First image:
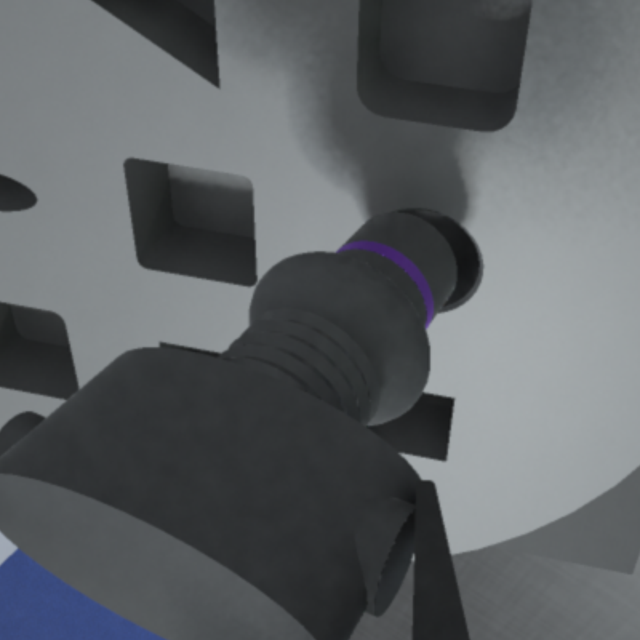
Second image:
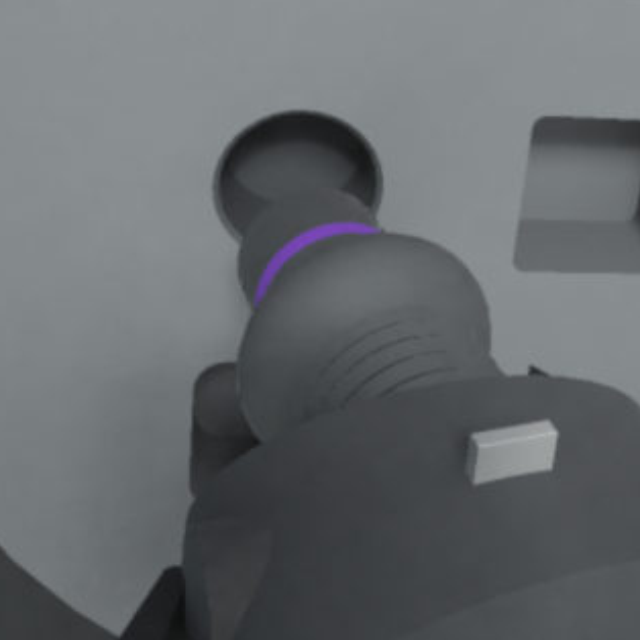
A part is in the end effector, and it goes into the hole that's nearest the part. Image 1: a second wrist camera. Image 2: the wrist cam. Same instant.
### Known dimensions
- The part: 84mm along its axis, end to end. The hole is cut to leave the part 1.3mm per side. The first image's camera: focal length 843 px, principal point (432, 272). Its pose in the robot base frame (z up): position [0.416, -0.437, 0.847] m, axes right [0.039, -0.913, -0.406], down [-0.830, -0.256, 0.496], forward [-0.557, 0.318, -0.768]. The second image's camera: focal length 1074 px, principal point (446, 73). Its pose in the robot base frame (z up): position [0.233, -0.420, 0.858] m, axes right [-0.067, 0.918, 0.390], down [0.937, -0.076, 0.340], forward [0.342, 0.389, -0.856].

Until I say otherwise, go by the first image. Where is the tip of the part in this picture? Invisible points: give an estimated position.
(407, 259)

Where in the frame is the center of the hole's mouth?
(420, 263)

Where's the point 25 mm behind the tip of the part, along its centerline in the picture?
(350, 326)

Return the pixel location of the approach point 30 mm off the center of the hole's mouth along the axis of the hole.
(391, 348)

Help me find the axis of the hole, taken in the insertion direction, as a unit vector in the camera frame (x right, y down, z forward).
[0.18, -0.55, 0.82]

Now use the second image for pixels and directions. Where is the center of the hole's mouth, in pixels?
(298, 188)

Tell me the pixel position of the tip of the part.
(308, 251)

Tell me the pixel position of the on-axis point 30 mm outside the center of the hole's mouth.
(305, 283)

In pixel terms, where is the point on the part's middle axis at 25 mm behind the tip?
(357, 336)

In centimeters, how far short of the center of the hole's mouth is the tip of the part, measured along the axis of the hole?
0.91 cm

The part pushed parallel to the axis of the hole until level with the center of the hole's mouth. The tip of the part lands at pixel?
(306, 224)

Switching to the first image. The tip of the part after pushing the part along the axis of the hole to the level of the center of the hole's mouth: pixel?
(415, 237)

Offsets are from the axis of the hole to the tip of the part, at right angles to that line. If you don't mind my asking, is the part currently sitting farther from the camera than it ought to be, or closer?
closer

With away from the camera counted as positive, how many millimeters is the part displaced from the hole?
-6.1 mm

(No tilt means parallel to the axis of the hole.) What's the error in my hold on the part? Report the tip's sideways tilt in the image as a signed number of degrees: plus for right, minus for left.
13°

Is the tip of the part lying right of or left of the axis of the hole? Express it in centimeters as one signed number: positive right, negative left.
-0.30

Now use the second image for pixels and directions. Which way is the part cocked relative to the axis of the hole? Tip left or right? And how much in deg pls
13° left

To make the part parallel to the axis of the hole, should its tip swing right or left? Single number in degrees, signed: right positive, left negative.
13
